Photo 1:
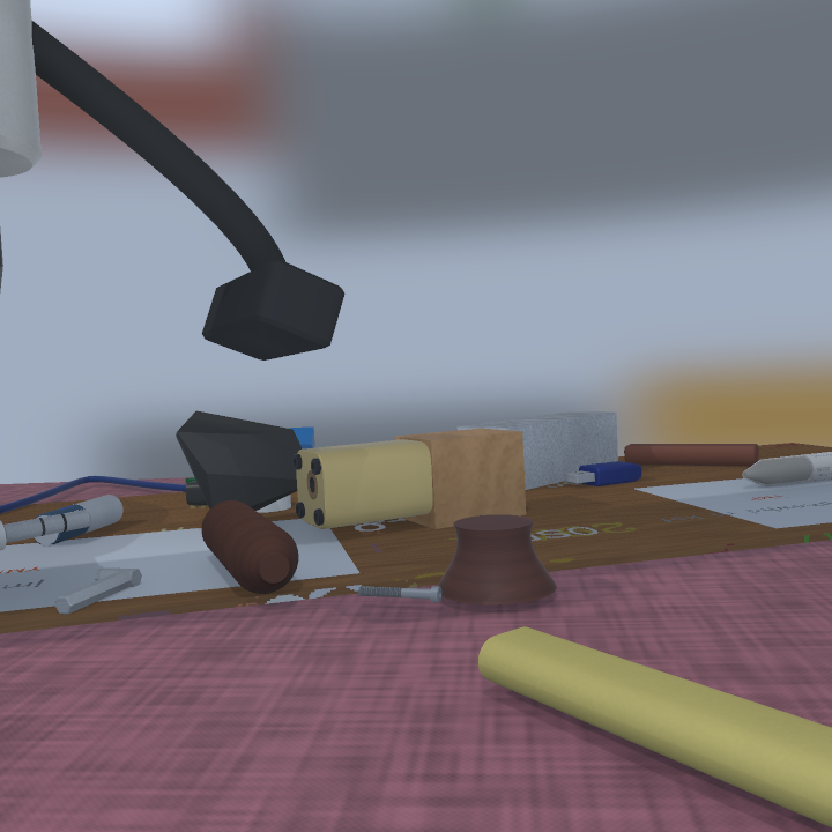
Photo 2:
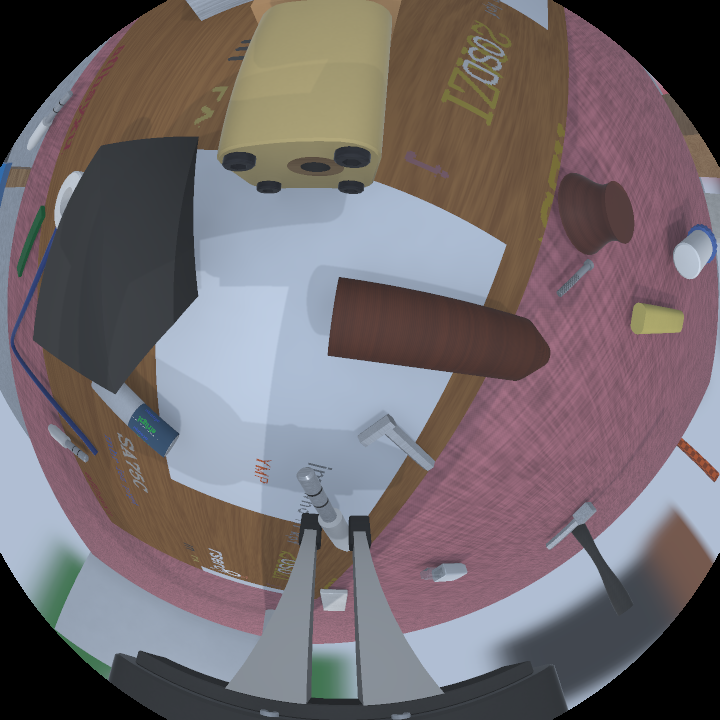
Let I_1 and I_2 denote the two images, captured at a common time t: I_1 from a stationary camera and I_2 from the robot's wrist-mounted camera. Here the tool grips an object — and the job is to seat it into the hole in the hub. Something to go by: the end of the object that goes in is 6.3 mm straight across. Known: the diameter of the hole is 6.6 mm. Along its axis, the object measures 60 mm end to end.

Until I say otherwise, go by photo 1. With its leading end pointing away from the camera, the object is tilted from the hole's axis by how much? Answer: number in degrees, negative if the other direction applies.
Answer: +16
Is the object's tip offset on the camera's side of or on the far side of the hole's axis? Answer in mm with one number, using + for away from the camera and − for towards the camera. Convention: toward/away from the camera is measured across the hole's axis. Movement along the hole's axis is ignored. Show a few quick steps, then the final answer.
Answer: Photo 1: leading end at x=88, y=517, hole at x=312, y=485
Photo 2: leading end at x=304, y=472, hole at x=315, y=167
Let g be the gap along the axis, d the offset away from photo 1's camera, and s the offset downward in photo 1
s ≈ 2.2 mm
In photo 1 it looks 81.5 mm out along the axis: 0.94 g + 0.34 d = 81.5
In photo 2 it looks -1.5 mm across the axis (right is positive): -0.95 d + 0.3 s = -1.5
Solving: g = 85.9 mm, d = 2.3 mm
So: +2.3
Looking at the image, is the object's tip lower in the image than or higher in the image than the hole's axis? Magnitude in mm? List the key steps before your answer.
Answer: Leading end at x=88, y=517, hole at x=312, y=485
Gap along the axis ≈ 85.9 mm
Pushed straight in, it lands at x=311, y=490
Its miss has a component of 5.3 px down in the image
Scale that way ≈ 2.43 px/mm
Offset = 5.3 / 2.43 = 2.2 mm
So: Lower, 2.2 mm
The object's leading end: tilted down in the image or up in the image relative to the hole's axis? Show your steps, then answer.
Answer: Leading end at x=88, y=517
20 mm back along its center line: x=31, y=528
If it were straight, that would be at x=28, y=525
The difference has a component of 3.9 px down in the image
At about 2.87 px/mm, that's 3.9 / 2.87 = 1.4 mm
Its back end leans asin(1.4 / 20) = 4° that way, so its leading end points up in the image
So: Up
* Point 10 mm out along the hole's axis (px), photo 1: x=289, y=487
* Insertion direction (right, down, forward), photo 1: [0.88, -0.07, 0.46]
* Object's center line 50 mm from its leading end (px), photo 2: x=342, y=537
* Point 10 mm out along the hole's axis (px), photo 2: x=311, y=208
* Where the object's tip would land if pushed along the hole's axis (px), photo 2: x=308, y=170
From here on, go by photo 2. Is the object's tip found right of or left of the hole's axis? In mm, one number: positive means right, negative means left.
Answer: -1.5
